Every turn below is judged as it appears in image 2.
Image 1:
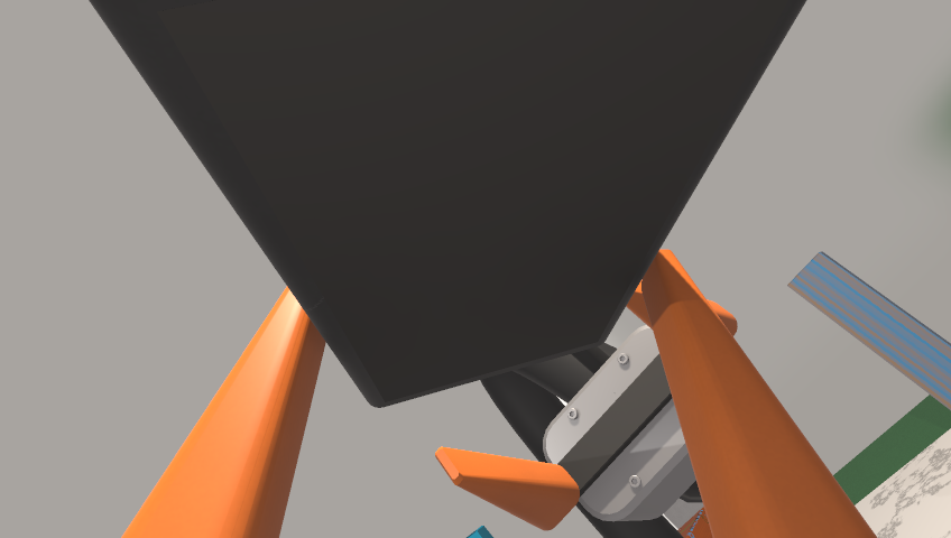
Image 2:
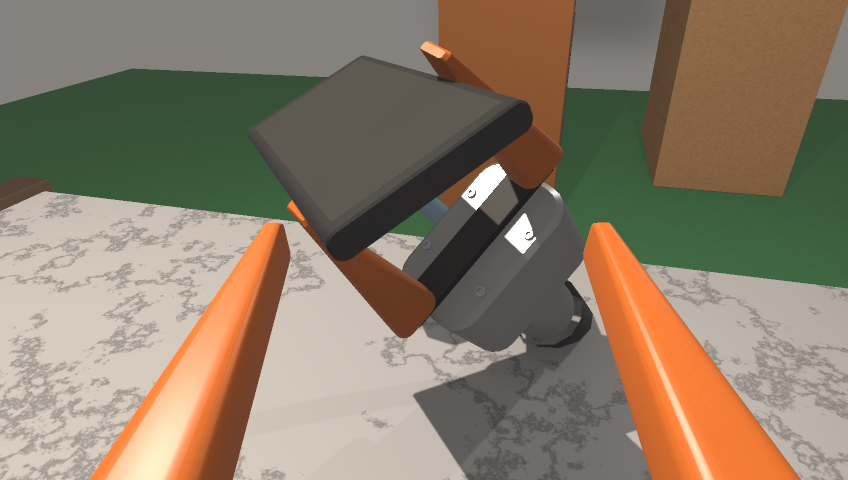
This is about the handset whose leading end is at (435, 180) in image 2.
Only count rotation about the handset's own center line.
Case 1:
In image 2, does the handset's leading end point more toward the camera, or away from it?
toward
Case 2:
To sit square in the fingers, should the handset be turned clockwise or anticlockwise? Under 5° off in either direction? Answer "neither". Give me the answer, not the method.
anticlockwise
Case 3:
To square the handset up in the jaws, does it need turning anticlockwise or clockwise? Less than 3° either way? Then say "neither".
anticlockwise
